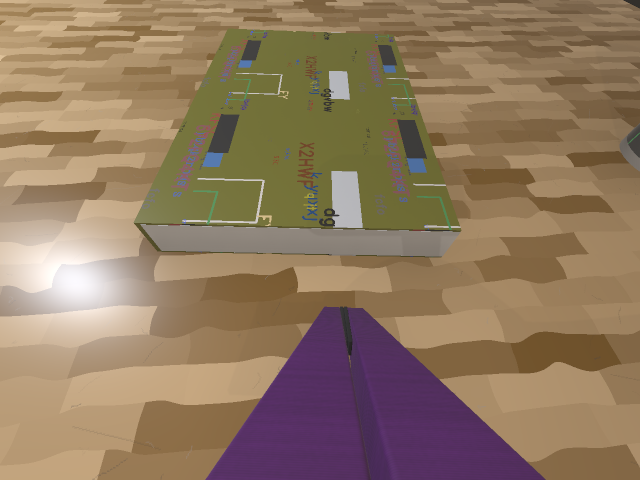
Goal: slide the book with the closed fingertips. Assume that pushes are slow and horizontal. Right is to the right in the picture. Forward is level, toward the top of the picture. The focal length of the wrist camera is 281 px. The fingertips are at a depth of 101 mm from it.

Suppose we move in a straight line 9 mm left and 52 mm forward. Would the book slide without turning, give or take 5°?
Yes.

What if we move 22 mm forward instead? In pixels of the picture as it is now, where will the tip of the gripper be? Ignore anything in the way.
(340, 259)
